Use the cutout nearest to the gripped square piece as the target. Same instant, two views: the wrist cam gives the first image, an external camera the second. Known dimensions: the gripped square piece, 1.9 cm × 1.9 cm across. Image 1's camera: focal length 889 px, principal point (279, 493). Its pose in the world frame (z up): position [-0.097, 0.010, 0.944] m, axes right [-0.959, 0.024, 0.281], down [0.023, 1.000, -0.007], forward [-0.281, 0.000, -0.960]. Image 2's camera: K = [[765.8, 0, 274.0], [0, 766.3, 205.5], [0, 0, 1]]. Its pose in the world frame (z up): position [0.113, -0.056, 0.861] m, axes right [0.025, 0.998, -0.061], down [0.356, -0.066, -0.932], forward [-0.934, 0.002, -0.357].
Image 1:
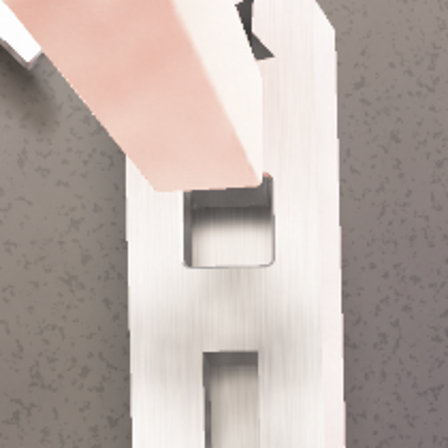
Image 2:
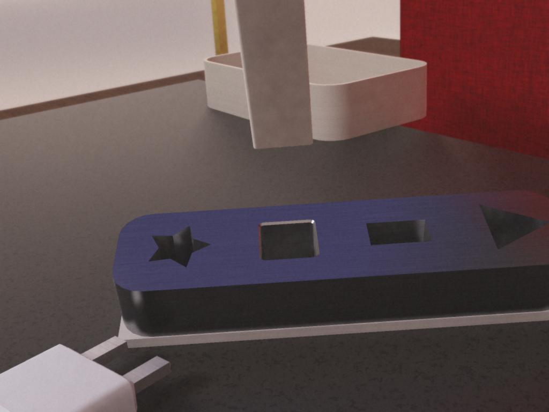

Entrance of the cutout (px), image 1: (227, 220)
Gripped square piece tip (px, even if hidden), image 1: (208, 135)
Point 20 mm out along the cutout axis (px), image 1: (221, 190)
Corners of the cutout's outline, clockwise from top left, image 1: (181, 177), (270, 174), (272, 263), (183, 266)
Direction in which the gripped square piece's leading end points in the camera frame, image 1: [0.16, 0.03, 0.99]
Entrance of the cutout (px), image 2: (288, 239)
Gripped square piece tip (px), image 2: (282, 128)
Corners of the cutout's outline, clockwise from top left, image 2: (259, 224), (313, 220), (317, 255), (261, 259)
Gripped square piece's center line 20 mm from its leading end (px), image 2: (277, 79)
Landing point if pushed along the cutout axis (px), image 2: (288, 240)
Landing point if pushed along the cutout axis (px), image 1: (225, 220)

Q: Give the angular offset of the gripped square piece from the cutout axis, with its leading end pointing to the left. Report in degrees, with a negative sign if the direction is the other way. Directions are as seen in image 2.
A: -2

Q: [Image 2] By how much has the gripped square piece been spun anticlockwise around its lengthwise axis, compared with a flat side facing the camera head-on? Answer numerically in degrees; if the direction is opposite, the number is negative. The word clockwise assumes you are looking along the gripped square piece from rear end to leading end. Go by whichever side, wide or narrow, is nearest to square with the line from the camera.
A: -2

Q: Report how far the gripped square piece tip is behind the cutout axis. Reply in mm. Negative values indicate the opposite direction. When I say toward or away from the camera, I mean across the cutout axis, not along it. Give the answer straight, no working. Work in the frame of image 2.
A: -0.4

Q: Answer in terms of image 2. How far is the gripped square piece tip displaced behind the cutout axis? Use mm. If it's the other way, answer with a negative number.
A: -0.4

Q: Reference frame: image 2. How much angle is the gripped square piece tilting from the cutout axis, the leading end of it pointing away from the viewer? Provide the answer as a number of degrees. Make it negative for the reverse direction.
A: 9
